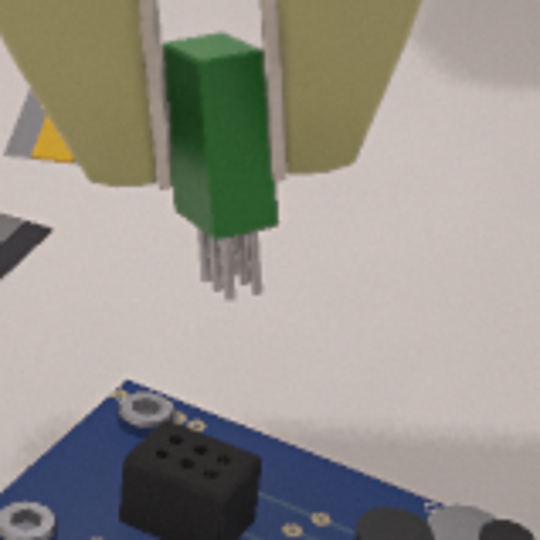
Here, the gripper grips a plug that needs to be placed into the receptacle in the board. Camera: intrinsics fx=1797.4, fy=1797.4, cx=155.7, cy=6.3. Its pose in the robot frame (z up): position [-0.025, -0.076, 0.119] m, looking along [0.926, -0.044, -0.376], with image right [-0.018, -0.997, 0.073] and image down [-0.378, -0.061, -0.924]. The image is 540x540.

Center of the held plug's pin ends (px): (231, 286)
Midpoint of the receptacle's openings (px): (193, 456)
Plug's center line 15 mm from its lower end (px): (218, 120)
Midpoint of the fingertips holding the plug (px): (220, 154)
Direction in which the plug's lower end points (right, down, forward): [0.09, 0.97, 0.21]
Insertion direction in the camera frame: [-0.07, 0.92, 0.38]
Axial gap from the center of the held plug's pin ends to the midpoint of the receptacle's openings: 18.6 mm
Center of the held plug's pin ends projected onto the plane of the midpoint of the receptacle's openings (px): (213, 464)
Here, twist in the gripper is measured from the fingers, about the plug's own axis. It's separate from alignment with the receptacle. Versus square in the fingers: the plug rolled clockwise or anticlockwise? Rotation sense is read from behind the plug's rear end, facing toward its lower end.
Anticlockwise
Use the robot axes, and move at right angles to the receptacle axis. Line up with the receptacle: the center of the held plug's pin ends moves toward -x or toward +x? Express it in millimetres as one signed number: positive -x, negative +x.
-1.0
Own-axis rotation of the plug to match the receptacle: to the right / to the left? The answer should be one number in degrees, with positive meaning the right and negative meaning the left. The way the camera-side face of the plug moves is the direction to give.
38
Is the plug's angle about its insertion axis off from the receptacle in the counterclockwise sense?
No.
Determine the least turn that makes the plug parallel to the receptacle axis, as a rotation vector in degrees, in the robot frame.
[9, -10, 0]
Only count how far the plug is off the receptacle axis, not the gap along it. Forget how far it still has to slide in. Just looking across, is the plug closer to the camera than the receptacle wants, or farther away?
closer
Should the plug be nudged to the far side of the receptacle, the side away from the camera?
Yes
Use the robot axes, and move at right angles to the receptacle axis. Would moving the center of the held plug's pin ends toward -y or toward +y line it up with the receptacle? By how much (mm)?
1.8 mm +y
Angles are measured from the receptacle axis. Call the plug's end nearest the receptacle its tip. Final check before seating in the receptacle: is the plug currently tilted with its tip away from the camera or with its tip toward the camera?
It is tilted with its tip 9° toward the camera.
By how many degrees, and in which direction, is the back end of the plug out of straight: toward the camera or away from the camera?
9°, away from the camera
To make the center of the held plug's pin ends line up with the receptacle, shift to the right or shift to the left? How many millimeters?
1.9 mm left
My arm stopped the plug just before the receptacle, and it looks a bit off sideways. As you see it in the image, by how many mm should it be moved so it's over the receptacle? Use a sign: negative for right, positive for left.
+1.9 mm
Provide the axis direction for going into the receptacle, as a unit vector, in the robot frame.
[0.00, 0.00, -1.00]
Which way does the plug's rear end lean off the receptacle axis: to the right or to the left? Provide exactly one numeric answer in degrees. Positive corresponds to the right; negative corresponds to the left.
-10
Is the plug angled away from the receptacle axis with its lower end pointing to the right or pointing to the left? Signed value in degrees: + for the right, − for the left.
10
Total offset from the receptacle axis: 2.0 mm
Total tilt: 13°
